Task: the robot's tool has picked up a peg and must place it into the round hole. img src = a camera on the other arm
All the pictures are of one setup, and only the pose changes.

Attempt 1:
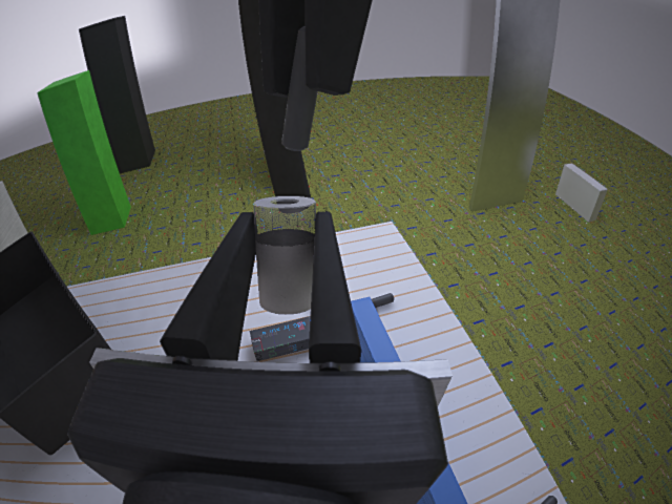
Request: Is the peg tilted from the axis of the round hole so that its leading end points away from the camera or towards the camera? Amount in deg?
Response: away, 19.2 degrees
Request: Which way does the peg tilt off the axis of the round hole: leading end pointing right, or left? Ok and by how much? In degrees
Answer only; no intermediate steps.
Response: left, 8.2 degrees
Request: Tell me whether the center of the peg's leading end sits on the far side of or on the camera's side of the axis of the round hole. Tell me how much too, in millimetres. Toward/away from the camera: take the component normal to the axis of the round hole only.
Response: camera's side, 5 mm

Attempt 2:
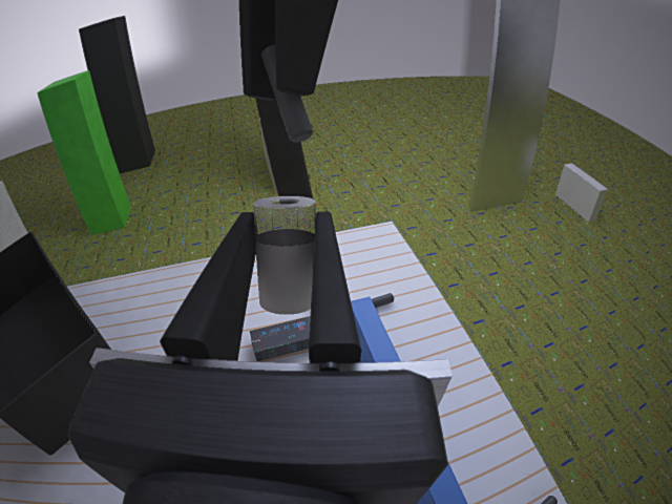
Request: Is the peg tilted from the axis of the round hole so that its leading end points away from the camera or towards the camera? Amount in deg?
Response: towards, 20.2 degrees
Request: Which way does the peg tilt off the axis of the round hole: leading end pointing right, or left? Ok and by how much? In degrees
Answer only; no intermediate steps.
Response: right, 17.0 degrees
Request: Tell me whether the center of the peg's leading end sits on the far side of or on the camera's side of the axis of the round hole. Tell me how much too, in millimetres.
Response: far side, 6 mm

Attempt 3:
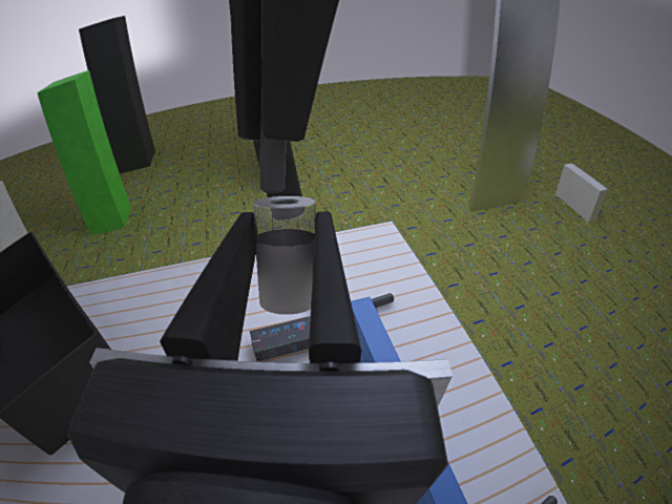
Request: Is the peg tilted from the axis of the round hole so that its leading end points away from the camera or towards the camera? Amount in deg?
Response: away, 3.4 degrees
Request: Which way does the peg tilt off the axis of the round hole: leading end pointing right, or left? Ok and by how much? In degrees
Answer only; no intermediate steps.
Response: left, 2.3 degrees
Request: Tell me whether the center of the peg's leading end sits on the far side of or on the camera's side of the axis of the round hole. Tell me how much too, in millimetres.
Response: far side, 3 mm

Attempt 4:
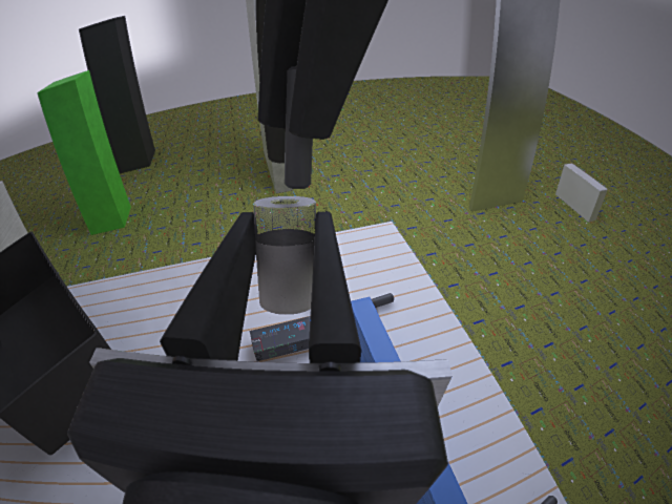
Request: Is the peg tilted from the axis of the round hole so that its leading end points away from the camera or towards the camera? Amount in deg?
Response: away, 3.7 degrees
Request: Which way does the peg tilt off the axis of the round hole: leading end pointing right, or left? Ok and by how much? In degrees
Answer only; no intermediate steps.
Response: left, 2.2 degrees
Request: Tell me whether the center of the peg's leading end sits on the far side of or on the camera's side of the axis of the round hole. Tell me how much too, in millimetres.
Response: camera's side, 6 mm

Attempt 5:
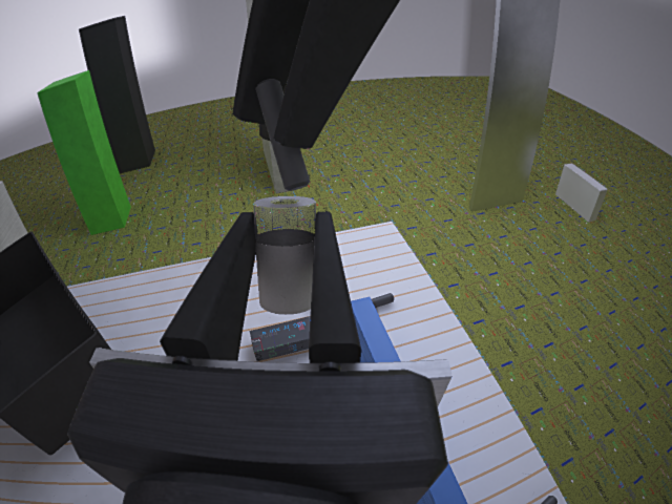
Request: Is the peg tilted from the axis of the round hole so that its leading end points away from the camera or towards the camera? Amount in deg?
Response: towards, 15.6 degrees
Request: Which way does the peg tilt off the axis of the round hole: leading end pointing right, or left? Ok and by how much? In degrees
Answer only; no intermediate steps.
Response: right, 15.4 degrees
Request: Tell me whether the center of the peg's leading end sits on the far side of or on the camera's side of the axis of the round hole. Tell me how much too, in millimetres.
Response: camera's side, 6 mm

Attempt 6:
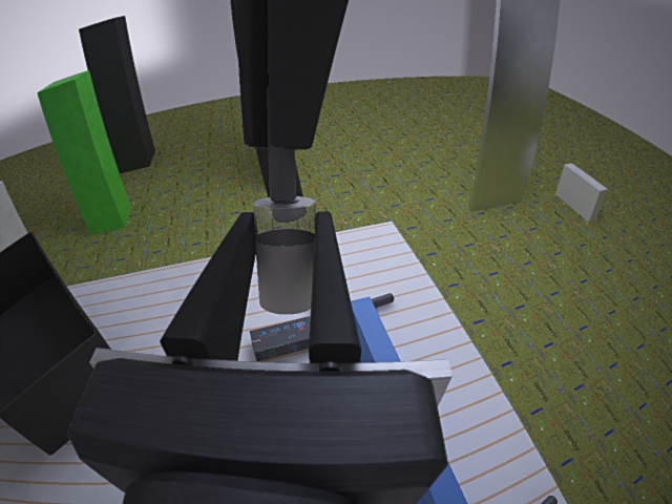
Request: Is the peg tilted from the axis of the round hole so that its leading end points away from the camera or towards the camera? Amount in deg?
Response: towards, 0.5 degrees
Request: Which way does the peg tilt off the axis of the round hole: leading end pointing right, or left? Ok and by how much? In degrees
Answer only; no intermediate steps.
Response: right, 0.8 degrees
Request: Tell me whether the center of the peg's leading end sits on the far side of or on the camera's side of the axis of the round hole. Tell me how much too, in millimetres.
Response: camera's side, 4 mm

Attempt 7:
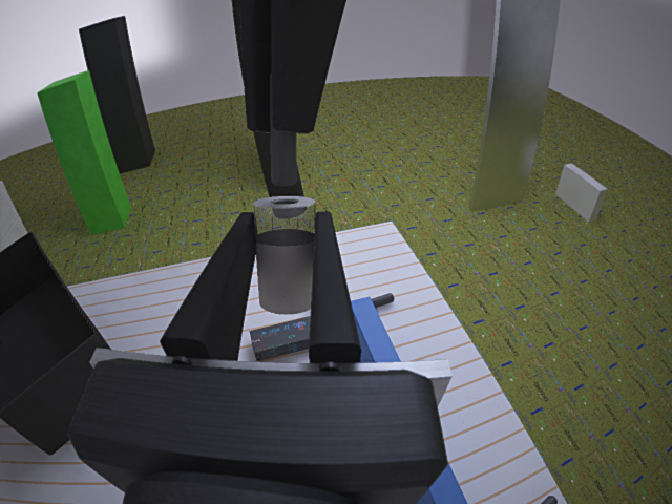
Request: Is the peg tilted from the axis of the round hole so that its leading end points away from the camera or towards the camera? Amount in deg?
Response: 0.0 degrees
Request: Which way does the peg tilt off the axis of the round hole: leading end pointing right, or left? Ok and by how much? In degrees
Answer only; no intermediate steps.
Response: 0.0 degrees
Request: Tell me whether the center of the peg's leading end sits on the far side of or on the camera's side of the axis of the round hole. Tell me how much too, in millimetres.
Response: 0 mm
